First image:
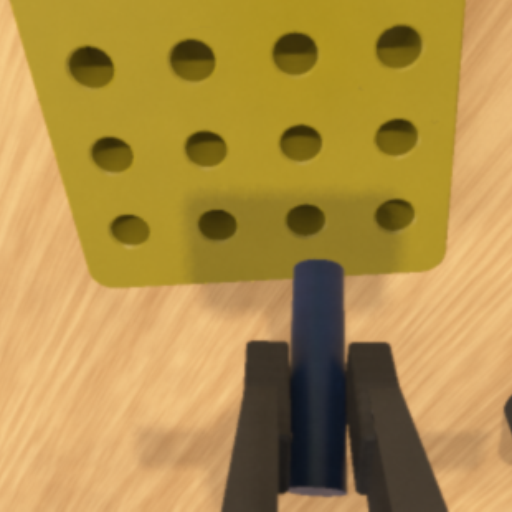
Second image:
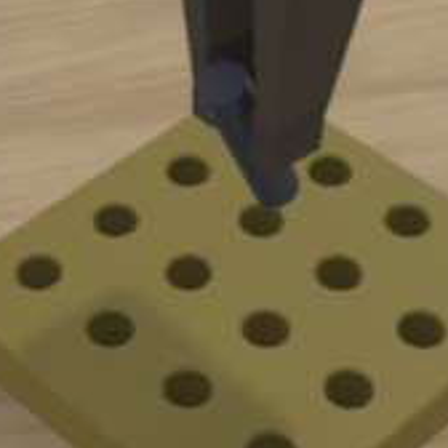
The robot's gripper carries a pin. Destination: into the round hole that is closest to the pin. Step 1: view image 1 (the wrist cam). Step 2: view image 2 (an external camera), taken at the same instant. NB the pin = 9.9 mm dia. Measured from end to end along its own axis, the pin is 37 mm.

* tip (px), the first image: (318, 270)
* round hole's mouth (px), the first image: (301, 144)
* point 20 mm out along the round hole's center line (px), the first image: (303, 188)
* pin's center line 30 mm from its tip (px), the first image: (316, 441)
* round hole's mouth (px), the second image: (266, 327)
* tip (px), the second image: (277, 187)
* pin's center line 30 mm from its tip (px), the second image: (232, 104)
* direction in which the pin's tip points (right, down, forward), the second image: [0.36, 0.43, 0.83]
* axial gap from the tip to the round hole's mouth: 46 mm
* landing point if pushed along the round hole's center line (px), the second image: (267, 336)
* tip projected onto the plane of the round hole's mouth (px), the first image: (308, 150)

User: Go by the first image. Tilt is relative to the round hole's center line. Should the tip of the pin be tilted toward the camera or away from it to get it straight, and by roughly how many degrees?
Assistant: Away from the camera, 23°

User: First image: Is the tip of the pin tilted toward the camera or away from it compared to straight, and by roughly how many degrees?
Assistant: Toward the camera, 23°

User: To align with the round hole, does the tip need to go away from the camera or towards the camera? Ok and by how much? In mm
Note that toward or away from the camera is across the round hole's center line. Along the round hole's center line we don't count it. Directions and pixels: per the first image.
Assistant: towards, 2 mm

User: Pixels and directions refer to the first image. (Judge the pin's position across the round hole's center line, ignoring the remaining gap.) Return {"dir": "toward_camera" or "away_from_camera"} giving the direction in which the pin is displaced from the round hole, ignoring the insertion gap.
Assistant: {"dir": "away_from_camera"}

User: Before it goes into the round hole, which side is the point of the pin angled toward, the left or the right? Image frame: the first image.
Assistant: It's angled toward the right.

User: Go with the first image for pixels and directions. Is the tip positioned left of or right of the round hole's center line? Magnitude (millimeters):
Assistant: right, 2 mm

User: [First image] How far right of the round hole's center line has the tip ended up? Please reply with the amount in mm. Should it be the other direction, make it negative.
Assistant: 2
